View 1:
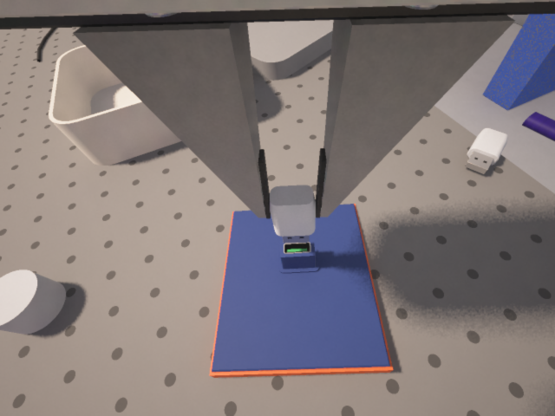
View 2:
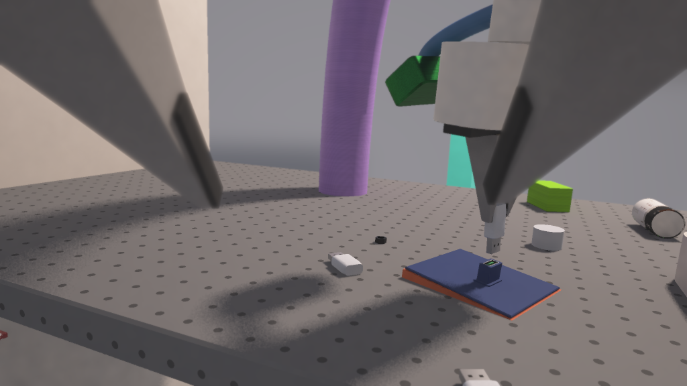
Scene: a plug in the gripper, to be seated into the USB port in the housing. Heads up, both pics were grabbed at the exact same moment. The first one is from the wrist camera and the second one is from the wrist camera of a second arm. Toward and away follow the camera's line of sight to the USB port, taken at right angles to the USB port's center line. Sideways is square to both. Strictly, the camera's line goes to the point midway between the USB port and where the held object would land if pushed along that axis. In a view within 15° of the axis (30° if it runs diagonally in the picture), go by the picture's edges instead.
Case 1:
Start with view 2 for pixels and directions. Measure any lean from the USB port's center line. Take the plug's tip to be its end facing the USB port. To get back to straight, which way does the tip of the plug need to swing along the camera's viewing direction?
Away from the camera

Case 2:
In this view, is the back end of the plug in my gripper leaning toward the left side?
Yes

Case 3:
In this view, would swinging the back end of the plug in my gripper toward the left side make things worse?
Yes
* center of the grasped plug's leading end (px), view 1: (296, 238)
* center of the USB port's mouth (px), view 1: (297, 247)
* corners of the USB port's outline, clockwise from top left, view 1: (284, 244), (309, 242), (310, 251), (284, 253)
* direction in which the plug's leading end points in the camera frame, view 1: [0.07, 0.52, 0.85]
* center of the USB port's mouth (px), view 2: (491, 262)
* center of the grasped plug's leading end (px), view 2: (493, 252)
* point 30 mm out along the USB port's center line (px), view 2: (498, 224)
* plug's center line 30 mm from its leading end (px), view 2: (495, 211)
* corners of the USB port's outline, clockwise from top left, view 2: (483, 263), (492, 259), (498, 262), (489, 265)
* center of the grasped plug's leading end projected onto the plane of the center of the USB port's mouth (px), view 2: (491, 262)
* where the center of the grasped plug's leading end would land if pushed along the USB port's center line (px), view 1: (297, 247)

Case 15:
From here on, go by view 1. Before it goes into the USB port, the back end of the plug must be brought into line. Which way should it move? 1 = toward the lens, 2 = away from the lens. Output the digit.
2

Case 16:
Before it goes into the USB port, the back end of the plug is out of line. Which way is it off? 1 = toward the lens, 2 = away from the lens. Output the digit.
1
